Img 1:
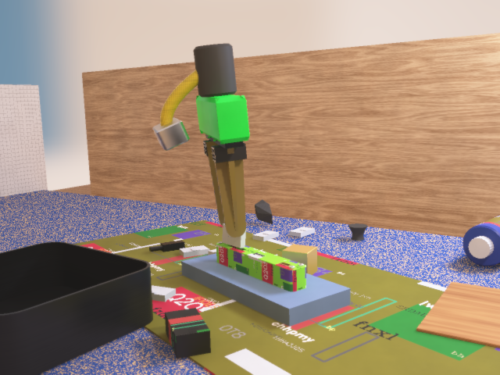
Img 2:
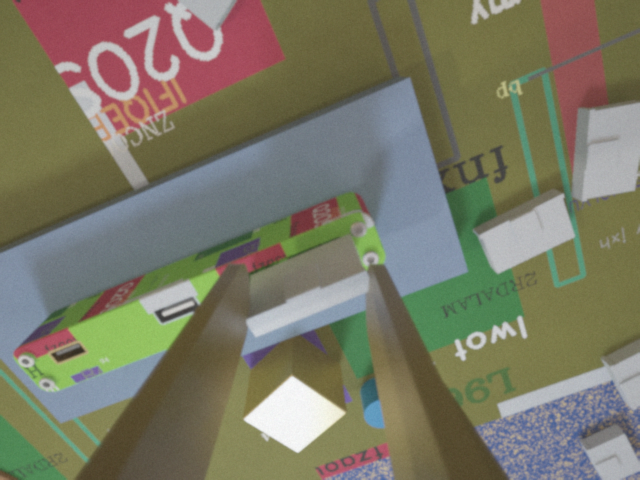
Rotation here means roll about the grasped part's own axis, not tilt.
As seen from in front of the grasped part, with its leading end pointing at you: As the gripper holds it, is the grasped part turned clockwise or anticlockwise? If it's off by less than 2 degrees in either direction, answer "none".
Clockwise
